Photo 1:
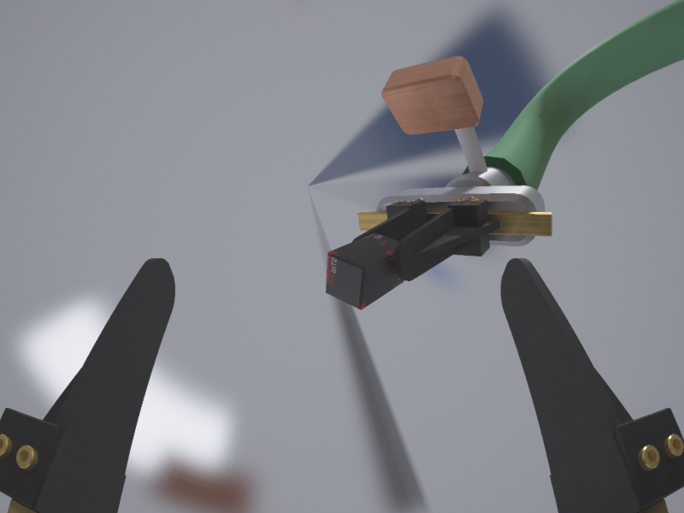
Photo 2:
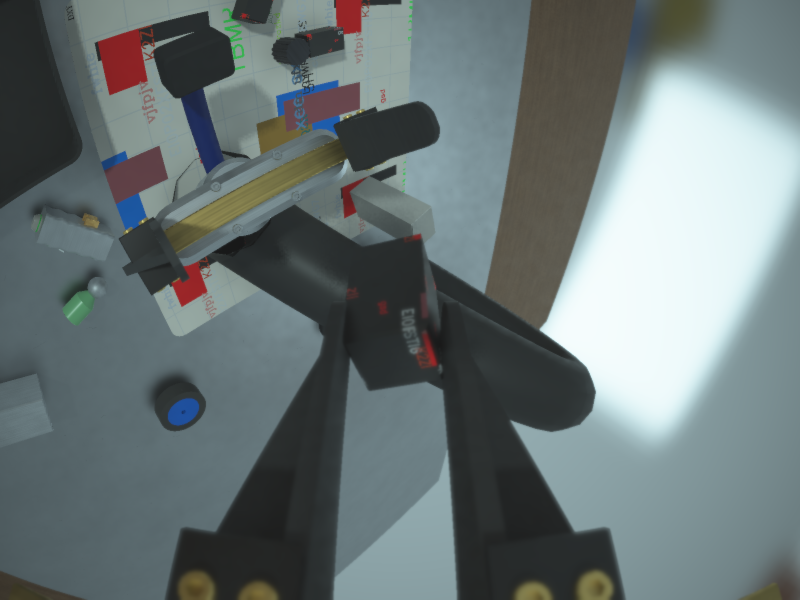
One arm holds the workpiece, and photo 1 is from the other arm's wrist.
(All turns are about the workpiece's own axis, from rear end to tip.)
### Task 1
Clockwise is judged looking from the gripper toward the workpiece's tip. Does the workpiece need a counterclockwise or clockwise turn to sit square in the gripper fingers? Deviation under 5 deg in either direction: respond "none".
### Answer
Clockwise

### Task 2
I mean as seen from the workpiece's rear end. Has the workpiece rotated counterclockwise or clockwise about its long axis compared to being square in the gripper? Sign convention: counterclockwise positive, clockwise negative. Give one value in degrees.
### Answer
15
